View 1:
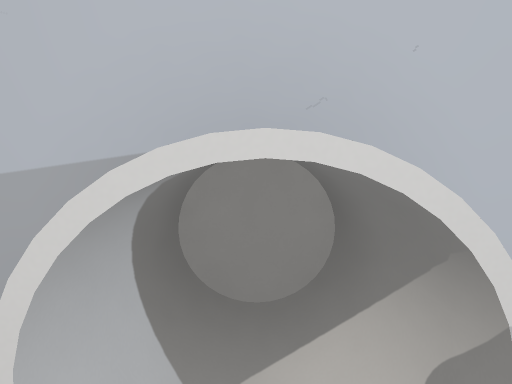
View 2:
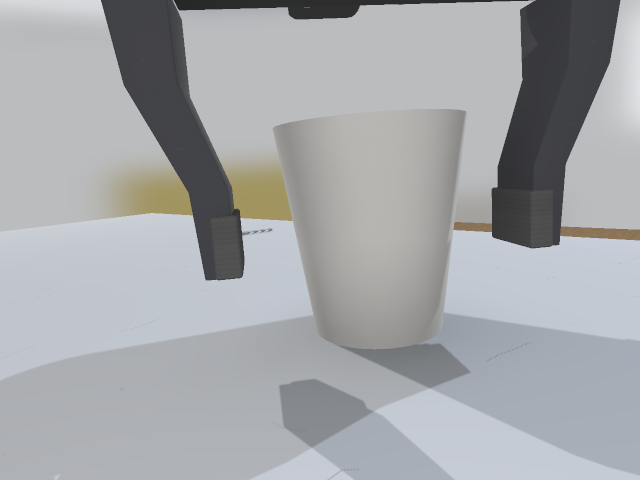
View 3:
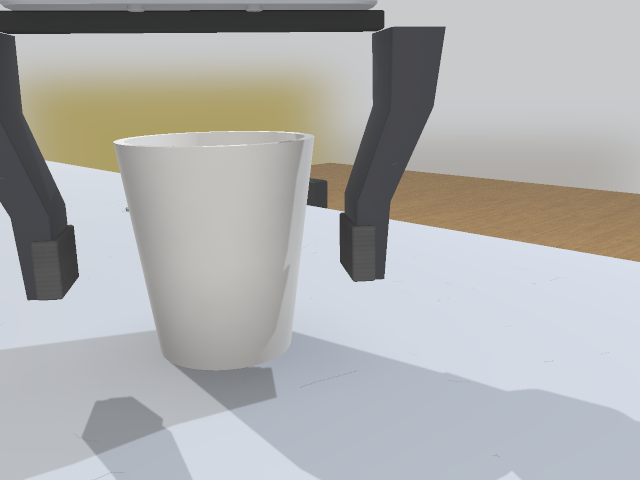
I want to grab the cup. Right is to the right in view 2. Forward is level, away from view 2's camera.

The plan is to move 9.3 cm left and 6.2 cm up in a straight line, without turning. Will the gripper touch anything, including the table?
Yes
